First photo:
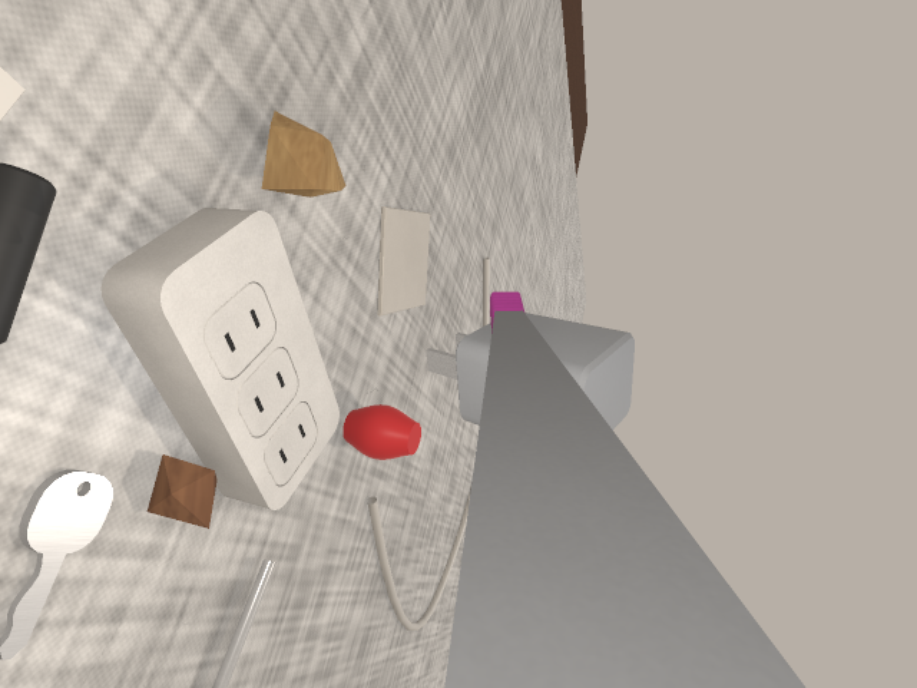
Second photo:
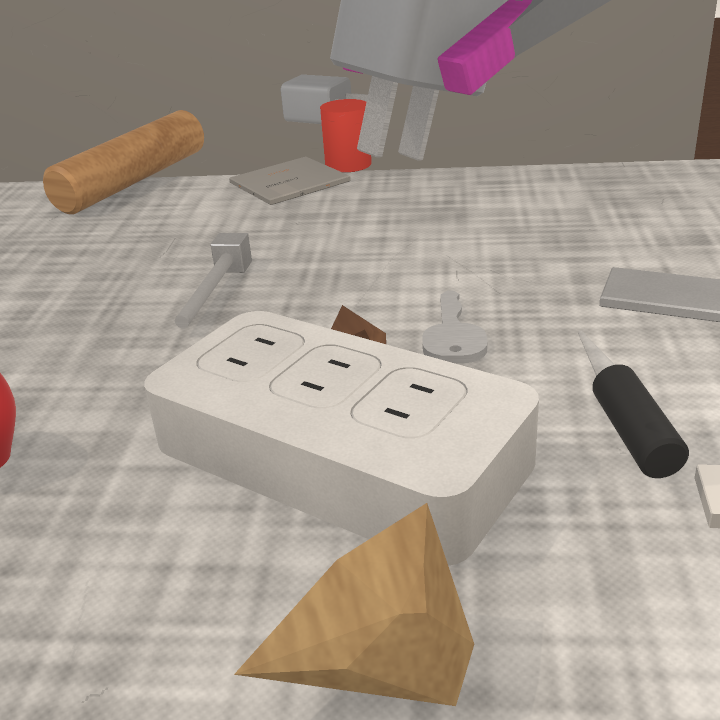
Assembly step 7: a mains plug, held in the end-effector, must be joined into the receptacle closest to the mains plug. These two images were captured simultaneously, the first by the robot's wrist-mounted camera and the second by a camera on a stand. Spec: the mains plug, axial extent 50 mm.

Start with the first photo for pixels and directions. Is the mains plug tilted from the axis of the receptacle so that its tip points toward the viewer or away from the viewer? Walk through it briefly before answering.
If it were straight, the mains plug would be seen about 70° from end-on
It's seen about 52° from end-on
Its back end leans 70 - 52 = 18° toward the viewer, so its tip points away from the viewer
Answer: away

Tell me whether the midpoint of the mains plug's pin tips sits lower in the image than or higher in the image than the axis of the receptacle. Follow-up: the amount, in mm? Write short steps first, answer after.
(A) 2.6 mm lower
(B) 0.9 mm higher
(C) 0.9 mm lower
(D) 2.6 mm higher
Tip at [442, 350], receptacle at [243, 330]
Gap along the axis ≈ 66.3 mm
Pushed straight in, it lands at [250, 323]
Its miss has a component of 8.1 px toward the top of the picture
Scale that way ≈ 3.15 px/mm
Offset = 8.1 / 3.15 = 2.6 mm
Answer: D

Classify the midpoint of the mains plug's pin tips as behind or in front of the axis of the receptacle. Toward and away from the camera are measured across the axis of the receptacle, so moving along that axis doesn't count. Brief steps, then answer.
The first photo: tip at [442, 350], receptacle at [243, 330]
The second photo: tip at [390, 155], receptacle at [409, 400]
Let g be the gap along the axis, d the offset away from the first photo's camera, and s the offset downward in the first photo
s ≈ -2.6 mm
In the first photo it looks 52.2 mm out along the axis: 0.76 g + 0.65 d + 0.01 s = 52.2
In the second photo it looks -2.1 mm across the axis (right is positive): -0.96 d - 0.27 s = -2.1
Solving: g = 66.2 mm, d = 2.9 mm
Answer: behind

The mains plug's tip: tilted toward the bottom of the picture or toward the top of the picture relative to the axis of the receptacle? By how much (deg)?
up, 6°

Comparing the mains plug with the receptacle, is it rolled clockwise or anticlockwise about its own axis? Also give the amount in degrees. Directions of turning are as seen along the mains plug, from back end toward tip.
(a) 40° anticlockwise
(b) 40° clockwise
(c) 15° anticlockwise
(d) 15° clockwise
d

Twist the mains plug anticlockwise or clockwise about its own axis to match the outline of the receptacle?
anticlockwise

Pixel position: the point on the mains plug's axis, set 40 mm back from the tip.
[571, 385]

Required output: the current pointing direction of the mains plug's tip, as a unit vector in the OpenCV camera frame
[-0.78, -0.20, 0.59]

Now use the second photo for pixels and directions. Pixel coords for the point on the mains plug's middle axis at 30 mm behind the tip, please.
[422, 8]

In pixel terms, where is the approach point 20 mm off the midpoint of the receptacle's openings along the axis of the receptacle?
[406, 333]

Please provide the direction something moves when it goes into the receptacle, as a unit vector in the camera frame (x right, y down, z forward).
[0.06, 0.85, 0.53]

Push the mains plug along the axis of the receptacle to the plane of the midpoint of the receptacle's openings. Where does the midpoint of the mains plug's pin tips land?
[401, 408]
